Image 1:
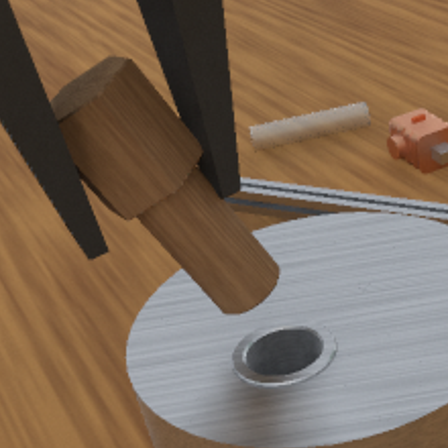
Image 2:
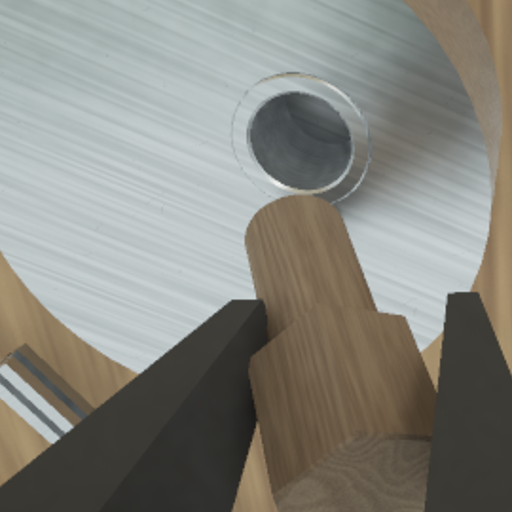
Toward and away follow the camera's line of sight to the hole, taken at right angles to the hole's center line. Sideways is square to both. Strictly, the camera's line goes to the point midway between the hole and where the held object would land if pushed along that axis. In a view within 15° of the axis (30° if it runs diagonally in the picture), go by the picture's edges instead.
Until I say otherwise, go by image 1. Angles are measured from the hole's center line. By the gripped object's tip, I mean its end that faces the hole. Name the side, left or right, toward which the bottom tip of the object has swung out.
right
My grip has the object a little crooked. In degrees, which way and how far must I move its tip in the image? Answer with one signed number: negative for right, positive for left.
24°
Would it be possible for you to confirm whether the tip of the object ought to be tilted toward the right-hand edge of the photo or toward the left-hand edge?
It ought to be tilted toward the left-hand edge.
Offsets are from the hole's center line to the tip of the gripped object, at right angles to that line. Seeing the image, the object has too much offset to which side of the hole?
The left
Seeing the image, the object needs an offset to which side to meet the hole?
The right
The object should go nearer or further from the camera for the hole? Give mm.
Nearer, 12.4 mm.
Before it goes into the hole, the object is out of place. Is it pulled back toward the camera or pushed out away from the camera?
Pushed out
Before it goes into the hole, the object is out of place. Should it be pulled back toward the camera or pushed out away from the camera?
Pulled back
